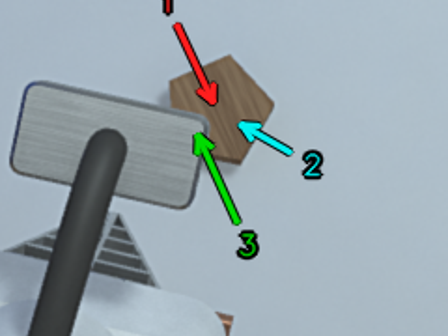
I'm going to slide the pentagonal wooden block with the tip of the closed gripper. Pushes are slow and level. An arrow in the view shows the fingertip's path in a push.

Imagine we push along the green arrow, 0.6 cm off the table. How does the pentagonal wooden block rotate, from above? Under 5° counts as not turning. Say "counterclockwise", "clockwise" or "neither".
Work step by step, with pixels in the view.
The push goes from (237, 221) to (198, 136).
In the view, it goes mostly up.
The center of mass is at (217, 111).
The push's line passes left of the center of mass.
Pushing up, left of the center of mass, turns it clockwise.
Answer: clockwise
